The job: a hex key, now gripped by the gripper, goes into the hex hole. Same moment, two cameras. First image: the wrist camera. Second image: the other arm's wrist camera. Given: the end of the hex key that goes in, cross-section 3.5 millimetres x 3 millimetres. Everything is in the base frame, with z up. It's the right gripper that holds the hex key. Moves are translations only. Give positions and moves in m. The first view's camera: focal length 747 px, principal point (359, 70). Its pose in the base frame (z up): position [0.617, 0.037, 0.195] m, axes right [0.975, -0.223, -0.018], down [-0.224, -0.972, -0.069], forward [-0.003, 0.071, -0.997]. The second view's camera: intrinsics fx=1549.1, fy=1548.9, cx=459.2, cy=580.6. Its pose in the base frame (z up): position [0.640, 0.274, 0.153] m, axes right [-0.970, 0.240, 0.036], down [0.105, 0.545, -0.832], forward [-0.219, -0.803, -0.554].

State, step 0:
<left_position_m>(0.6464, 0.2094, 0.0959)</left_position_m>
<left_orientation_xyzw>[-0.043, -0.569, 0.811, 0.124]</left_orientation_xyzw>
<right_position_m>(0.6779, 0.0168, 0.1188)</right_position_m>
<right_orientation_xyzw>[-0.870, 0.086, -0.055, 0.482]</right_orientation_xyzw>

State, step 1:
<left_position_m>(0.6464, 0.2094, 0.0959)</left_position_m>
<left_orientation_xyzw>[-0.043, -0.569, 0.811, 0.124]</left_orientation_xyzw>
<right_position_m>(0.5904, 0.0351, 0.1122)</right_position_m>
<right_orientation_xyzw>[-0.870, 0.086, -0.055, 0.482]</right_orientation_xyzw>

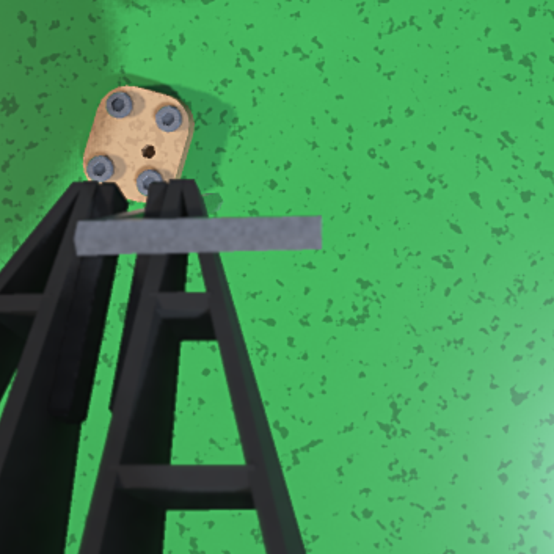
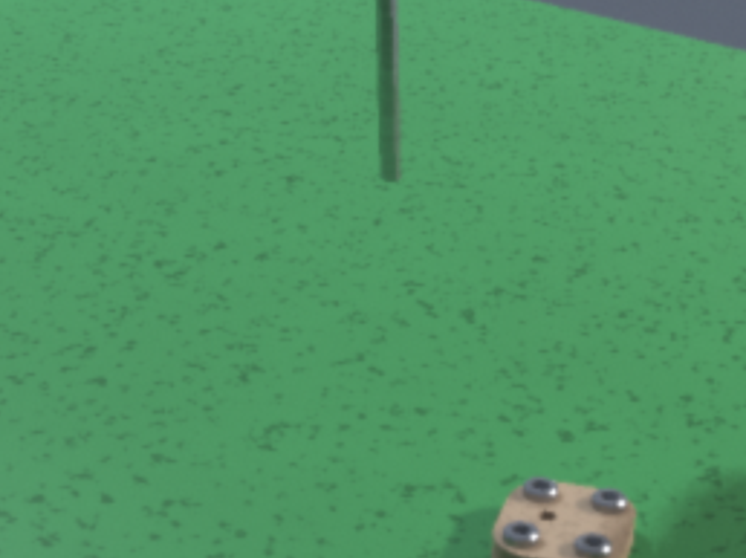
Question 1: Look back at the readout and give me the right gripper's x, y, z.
(0.5904, 0.0351, 0.1122)
